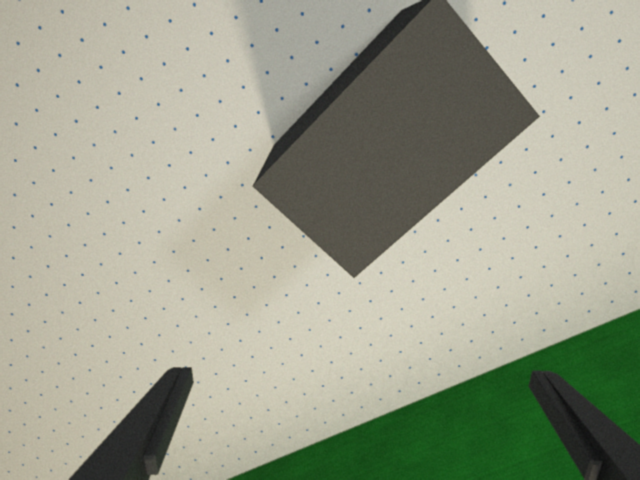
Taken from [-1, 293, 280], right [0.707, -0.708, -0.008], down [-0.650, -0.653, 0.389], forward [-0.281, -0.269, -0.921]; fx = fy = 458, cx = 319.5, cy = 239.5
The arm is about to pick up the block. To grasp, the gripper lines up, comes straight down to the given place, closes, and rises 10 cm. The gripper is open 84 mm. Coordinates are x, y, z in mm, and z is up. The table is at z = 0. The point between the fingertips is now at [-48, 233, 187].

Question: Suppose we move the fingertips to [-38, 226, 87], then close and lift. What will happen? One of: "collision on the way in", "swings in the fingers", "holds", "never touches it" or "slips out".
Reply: slips out

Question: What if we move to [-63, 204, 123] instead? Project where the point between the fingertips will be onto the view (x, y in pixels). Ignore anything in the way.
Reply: [372, 332]

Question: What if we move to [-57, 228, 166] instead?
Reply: [345, 354]
